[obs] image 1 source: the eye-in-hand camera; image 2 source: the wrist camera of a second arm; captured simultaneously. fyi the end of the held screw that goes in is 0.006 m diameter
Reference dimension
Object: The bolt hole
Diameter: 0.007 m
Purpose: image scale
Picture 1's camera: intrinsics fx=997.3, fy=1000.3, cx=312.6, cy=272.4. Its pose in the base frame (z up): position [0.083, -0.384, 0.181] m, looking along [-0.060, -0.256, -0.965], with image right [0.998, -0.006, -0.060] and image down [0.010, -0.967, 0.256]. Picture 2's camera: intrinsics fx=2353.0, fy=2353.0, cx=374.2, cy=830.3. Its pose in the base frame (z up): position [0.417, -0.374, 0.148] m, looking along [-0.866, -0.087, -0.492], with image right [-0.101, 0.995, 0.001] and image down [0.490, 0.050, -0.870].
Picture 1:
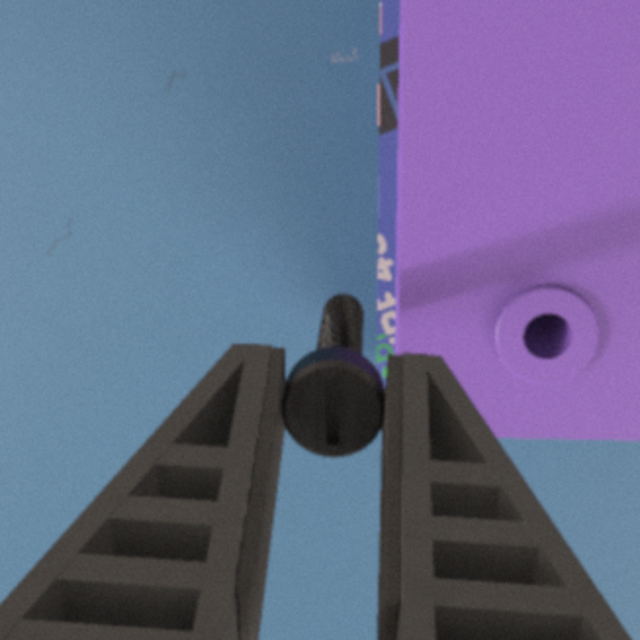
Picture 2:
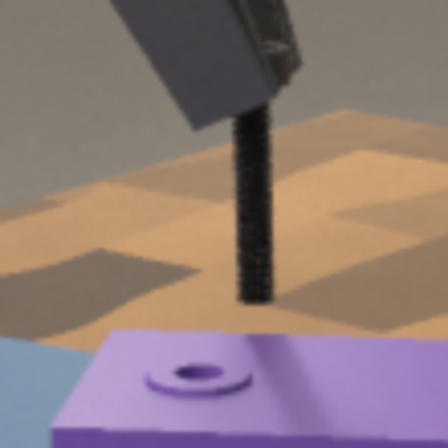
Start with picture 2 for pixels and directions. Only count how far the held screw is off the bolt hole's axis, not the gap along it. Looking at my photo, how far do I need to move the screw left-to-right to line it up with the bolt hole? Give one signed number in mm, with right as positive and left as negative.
-8.4 mm

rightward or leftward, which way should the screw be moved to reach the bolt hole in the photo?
leftward

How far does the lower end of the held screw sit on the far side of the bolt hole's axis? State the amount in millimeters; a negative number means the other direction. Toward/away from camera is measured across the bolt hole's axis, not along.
28.3

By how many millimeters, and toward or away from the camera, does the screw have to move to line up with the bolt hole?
28.3 mm toward the camera.
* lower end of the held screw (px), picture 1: [343, 312]
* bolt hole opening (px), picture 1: [547, 336]
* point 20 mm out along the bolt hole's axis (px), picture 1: [574, 387]
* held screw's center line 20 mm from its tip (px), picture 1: [338, 360]
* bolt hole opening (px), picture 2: [198, 372]
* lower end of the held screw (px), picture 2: [255, 300]
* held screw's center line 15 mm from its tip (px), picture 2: [253, 198]
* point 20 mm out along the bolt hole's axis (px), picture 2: [193, 227]
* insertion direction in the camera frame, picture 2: [0.00, 0.87, 0.49]
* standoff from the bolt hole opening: 1.5 mm
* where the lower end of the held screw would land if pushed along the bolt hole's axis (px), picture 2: [256, 309]
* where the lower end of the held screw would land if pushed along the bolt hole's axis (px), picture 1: [343, 309]
